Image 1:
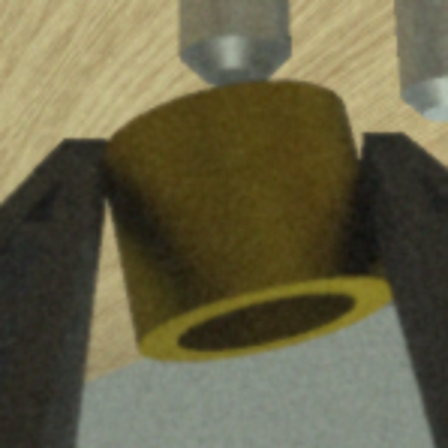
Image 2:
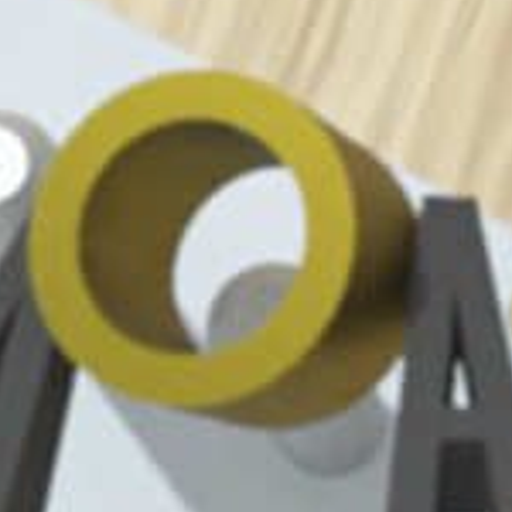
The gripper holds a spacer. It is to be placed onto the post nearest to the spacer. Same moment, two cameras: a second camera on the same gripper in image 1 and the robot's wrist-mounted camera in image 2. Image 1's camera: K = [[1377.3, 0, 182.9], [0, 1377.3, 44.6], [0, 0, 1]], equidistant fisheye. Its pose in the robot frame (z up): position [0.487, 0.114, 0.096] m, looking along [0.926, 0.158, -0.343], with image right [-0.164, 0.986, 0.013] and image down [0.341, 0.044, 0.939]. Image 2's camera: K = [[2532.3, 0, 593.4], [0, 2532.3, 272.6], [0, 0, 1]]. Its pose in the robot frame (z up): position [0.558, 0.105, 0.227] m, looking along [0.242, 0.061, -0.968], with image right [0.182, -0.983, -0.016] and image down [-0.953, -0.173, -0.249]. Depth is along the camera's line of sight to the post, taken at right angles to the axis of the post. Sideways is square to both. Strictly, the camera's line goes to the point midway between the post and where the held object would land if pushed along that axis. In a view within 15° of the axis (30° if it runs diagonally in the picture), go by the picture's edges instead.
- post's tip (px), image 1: (236, 78)
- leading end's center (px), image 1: (222, 134)
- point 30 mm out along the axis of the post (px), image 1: (245, 443)
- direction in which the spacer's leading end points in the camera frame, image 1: [-0.20, -0.88, 0.43]
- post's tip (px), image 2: (268, 320)
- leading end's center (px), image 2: (278, 275)
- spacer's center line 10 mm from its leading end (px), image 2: (227, 252)
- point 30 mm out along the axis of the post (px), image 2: (194, 199)
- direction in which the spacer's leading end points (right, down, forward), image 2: [0.21, 0.15, 0.97]
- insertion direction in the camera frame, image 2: [0.02, 0.25, 0.97]
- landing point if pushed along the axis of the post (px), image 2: (287, 291)
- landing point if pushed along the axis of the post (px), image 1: (221, 86)

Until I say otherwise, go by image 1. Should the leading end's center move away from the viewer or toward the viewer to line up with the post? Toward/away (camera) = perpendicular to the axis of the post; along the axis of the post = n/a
toward

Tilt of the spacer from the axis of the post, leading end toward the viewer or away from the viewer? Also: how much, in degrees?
5.5° away

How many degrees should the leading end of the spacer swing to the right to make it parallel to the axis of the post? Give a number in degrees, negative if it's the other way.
11.1

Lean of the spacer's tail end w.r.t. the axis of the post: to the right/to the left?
right

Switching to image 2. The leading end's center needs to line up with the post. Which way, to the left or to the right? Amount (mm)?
2.1 mm left
